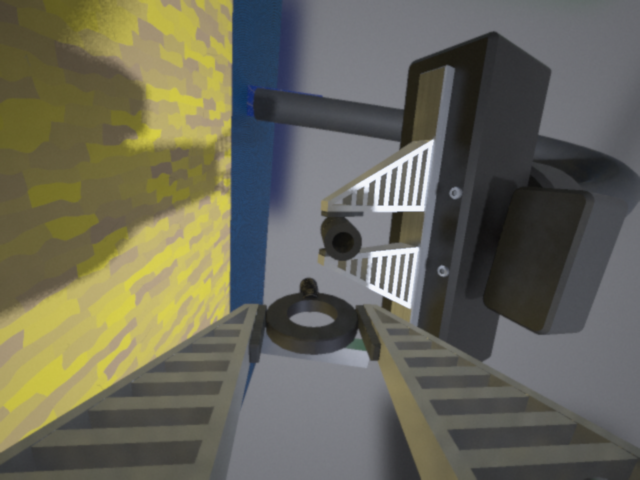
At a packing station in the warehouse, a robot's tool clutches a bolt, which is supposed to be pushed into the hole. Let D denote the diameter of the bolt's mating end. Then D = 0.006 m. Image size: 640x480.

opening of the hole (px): x=343, y=242
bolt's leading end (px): x=308, y=285
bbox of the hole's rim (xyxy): [332, 231, 354, 253]
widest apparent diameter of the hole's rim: 22 px
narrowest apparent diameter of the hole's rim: 21 px
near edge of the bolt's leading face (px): x=306, y=277
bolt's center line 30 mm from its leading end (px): x=314, y=342
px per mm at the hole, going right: 3.1
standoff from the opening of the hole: 0.5 mm
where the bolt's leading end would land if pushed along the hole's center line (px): x=308, y=284

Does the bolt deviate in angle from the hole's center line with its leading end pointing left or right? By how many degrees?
left, 1°

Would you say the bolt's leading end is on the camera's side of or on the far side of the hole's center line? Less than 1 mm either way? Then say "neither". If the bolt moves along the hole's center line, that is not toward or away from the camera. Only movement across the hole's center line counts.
far side

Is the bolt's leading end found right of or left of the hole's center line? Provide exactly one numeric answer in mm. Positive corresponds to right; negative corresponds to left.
-14.1

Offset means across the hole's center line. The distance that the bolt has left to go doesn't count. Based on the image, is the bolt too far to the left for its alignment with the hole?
Yes

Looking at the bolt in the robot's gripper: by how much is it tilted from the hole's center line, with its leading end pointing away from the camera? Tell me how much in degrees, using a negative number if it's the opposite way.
-4

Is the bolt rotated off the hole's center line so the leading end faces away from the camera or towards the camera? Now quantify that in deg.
towards, 4°
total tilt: 4°
